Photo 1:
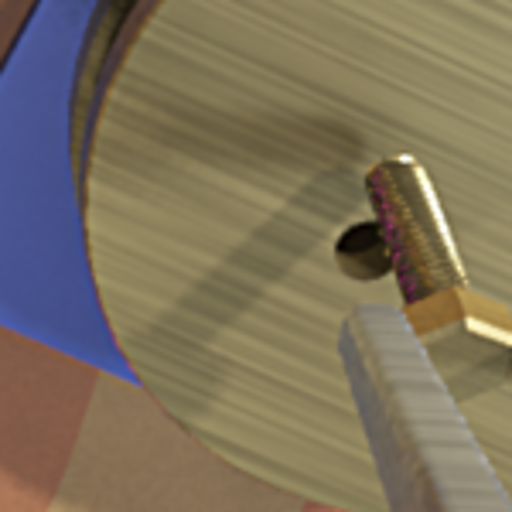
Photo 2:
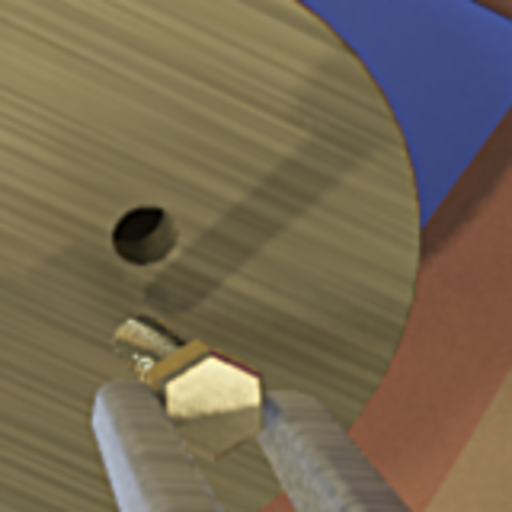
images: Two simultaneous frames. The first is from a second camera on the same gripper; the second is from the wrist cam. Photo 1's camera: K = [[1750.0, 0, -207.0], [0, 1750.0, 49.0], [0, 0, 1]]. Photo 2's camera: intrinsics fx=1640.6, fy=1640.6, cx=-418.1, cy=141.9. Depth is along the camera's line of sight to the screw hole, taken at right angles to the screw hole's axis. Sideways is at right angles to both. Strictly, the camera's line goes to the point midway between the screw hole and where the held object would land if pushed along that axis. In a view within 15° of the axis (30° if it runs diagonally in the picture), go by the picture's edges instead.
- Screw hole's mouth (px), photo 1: (368, 250)
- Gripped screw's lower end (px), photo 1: (393, 177)
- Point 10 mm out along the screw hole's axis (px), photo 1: (392, 298)
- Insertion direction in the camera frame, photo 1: [0.07, -0.36, 0.93]
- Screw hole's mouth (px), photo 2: (145, 235)
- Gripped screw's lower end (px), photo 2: (141, 340)
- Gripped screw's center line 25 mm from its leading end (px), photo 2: (210, 404)
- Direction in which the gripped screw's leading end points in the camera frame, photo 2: [0.08, -0.12, 0.99]
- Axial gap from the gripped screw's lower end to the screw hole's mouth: 4.4 mm
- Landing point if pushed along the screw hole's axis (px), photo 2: (131, 322)
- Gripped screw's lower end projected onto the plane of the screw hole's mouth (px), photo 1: (383, 159)

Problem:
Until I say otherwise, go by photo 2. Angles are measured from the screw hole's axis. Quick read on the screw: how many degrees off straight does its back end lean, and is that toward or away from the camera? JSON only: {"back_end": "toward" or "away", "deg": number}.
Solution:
{"back_end": "toward", "deg": 13}

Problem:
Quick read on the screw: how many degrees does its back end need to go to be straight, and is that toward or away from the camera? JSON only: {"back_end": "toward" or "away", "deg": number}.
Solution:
{"back_end": "away", "deg": 13}

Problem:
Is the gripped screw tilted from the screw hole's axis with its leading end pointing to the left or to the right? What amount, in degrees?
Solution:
Left, 7°

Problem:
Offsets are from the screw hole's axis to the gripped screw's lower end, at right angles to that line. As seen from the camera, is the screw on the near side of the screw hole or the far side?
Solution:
far
